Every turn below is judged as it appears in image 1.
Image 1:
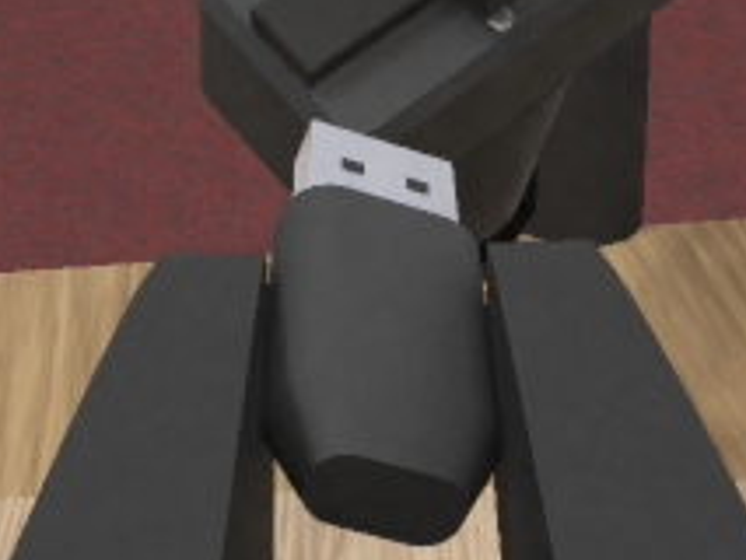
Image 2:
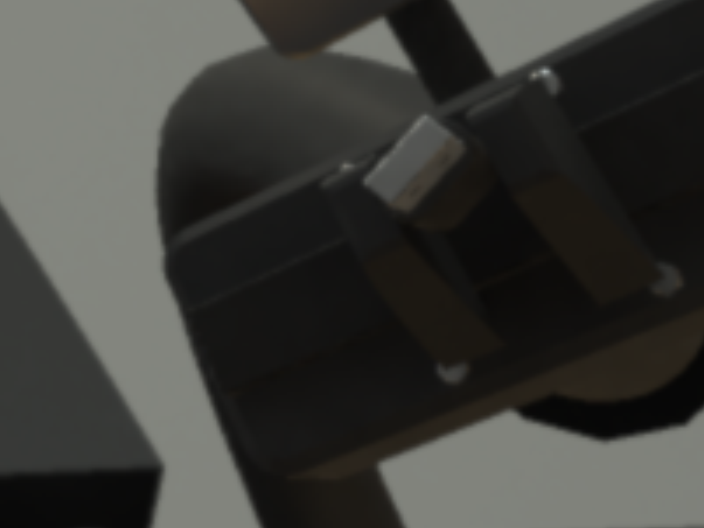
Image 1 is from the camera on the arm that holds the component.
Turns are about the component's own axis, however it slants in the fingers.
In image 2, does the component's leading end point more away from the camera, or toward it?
toward
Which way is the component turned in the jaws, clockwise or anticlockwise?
clockwise
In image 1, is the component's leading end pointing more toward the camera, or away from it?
away
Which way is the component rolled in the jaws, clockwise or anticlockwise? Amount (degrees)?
22 deg clockwise
